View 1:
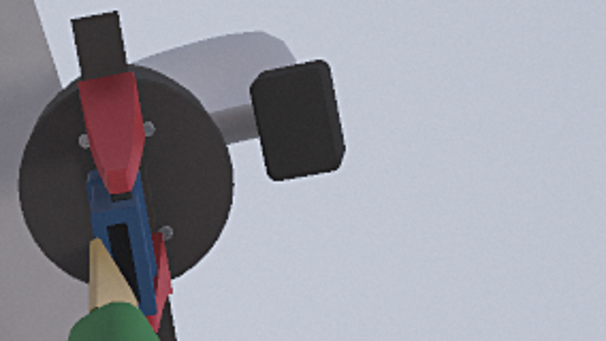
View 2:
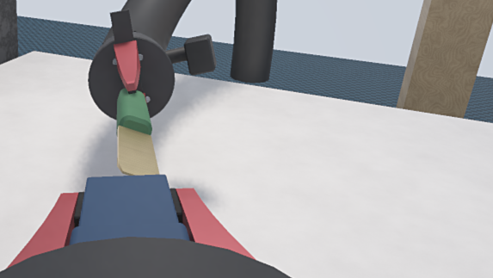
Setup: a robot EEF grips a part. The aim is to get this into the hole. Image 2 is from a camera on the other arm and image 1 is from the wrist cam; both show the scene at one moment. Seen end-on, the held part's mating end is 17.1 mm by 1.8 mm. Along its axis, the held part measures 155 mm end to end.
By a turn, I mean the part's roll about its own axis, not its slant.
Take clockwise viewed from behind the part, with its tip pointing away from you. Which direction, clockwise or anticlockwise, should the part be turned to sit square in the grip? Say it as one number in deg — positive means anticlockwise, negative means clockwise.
-28
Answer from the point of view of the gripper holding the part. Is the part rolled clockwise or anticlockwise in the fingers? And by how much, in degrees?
anticlockwise, 28°
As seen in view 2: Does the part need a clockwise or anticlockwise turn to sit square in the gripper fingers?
anticlockwise
